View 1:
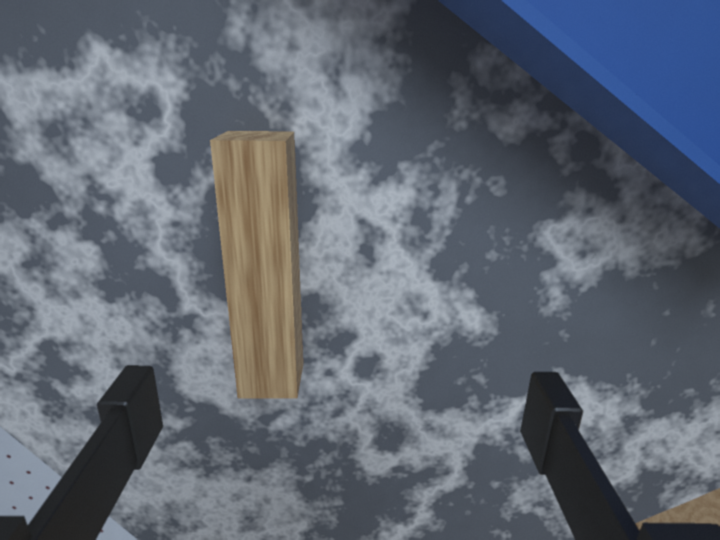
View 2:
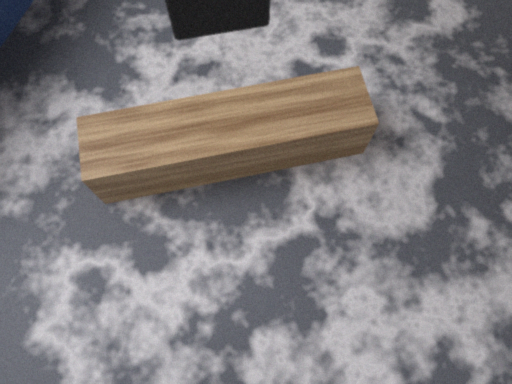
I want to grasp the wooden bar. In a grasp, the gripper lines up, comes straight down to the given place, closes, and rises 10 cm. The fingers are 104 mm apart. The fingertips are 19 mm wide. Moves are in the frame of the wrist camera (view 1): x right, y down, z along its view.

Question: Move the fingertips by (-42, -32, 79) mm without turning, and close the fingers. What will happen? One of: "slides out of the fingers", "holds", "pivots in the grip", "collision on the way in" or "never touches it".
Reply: holds
